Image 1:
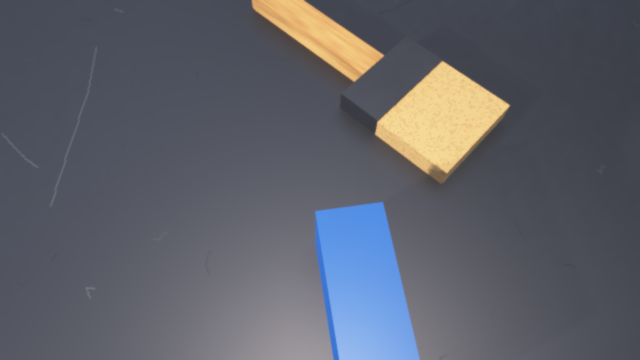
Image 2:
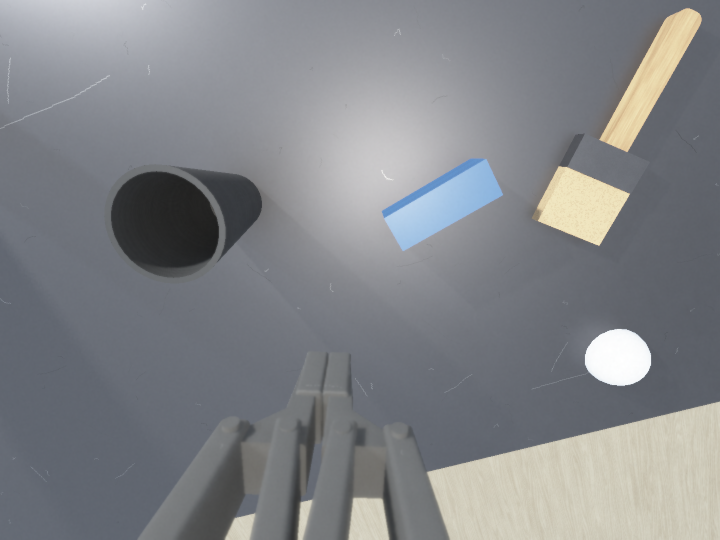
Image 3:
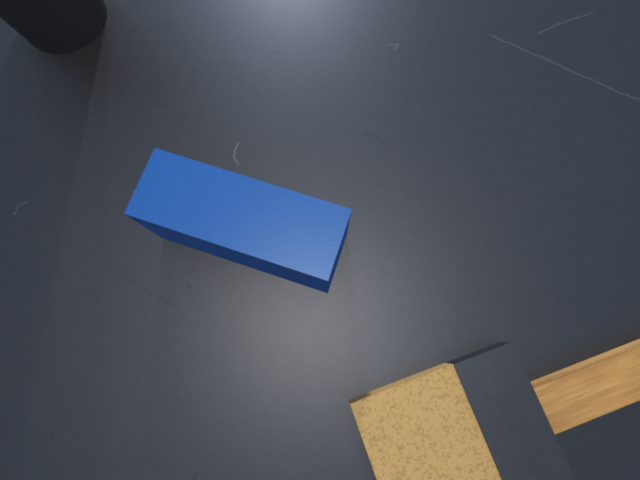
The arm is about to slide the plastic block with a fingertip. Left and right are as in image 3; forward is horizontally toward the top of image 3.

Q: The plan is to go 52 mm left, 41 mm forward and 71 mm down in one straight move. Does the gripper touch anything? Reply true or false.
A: false
